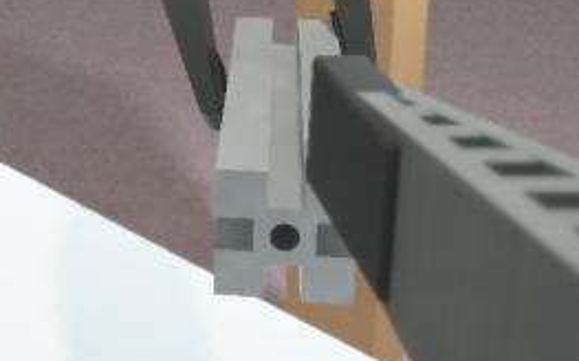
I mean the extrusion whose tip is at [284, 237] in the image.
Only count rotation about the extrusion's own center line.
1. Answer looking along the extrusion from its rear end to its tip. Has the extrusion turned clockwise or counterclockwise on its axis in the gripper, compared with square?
counterclockwise

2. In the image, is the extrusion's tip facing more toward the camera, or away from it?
toward

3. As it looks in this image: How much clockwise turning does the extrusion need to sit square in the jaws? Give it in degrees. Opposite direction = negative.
-20
